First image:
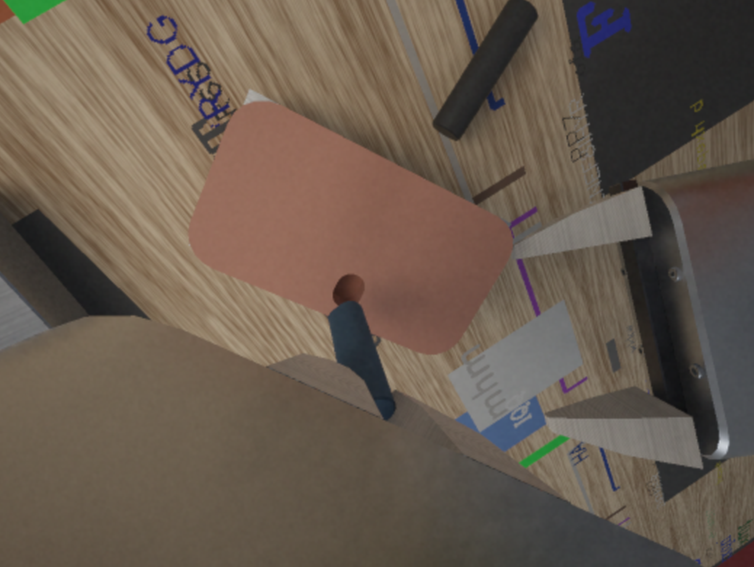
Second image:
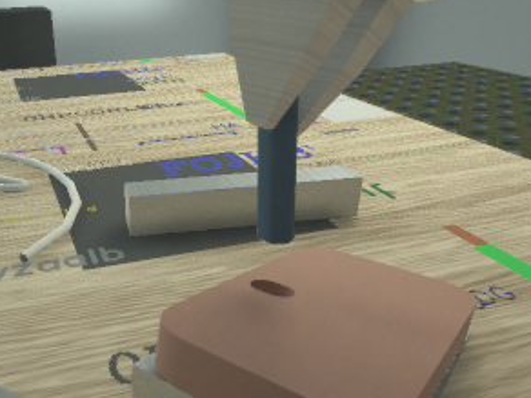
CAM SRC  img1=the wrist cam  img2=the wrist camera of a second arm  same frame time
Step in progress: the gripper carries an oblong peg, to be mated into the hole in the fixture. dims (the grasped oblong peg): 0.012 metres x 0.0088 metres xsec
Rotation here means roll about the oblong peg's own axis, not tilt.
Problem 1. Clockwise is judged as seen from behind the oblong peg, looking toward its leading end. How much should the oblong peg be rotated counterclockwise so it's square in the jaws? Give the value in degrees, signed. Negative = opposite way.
30
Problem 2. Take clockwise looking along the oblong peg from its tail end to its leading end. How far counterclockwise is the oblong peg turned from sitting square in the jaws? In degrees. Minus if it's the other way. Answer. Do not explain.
-30
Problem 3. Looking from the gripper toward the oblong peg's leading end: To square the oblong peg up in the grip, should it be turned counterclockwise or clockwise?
Counterclockwise
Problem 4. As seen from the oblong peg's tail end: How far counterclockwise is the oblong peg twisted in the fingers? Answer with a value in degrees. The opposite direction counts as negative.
-30
